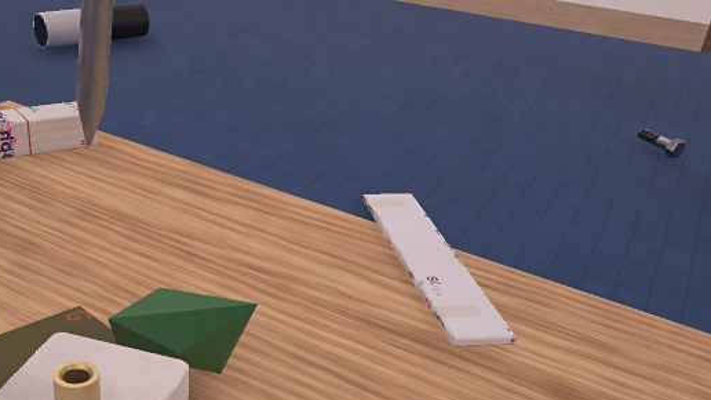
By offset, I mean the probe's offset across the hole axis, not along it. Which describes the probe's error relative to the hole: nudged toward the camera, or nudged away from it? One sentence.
It's nudged away from the camera.
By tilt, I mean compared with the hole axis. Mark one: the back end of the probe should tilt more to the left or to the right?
left
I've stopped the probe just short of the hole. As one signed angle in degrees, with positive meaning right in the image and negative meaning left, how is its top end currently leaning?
6°
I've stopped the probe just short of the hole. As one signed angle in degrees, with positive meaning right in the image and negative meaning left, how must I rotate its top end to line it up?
-6°
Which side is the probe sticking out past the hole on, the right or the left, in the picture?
right
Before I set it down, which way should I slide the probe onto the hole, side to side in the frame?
Left
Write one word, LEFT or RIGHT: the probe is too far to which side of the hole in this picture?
RIGHT
